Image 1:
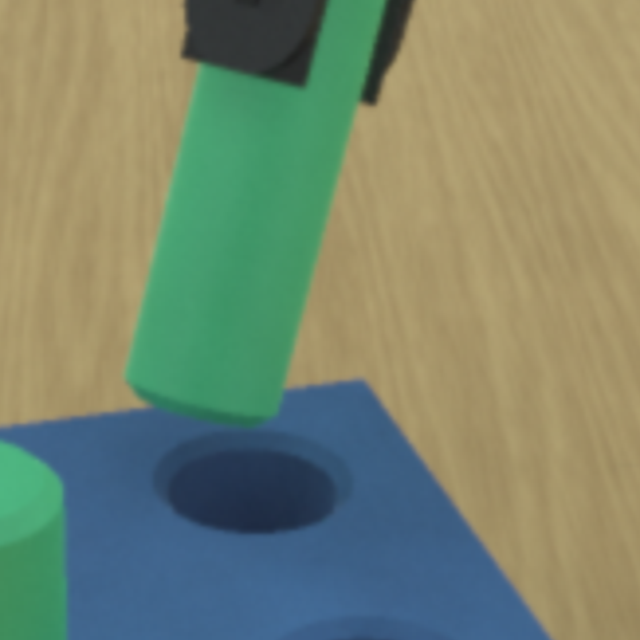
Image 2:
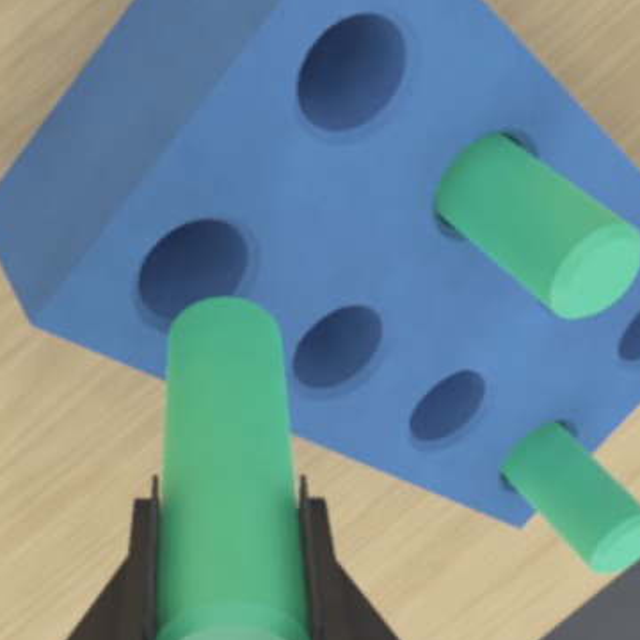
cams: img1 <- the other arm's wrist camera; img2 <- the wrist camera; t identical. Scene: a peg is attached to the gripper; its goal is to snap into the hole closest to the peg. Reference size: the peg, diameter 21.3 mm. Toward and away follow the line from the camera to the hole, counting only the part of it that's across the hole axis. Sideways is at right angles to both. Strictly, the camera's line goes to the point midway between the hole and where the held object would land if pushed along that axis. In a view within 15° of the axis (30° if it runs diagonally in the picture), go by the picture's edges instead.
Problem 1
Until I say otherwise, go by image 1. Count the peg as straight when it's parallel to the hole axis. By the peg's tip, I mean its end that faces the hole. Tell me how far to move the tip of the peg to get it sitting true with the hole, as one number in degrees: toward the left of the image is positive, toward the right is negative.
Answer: -13°
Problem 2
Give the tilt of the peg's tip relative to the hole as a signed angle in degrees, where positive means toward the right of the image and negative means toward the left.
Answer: -13°
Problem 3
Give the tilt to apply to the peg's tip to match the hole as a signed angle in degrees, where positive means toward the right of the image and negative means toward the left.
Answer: +13°
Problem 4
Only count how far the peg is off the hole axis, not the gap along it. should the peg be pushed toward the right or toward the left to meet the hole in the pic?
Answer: toward the right
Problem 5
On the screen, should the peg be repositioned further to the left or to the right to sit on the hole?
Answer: It should be repositioned further to the right.
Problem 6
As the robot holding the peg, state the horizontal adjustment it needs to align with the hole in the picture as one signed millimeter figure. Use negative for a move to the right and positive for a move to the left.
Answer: -7.7 mm
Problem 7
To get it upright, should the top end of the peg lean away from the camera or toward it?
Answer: toward
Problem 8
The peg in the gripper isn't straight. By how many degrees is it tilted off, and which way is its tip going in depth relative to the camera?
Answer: 21°, tip toward the camera
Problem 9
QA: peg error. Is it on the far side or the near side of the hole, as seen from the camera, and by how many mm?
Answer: Far side, 3.0 mm
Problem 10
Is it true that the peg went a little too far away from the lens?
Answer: Yes
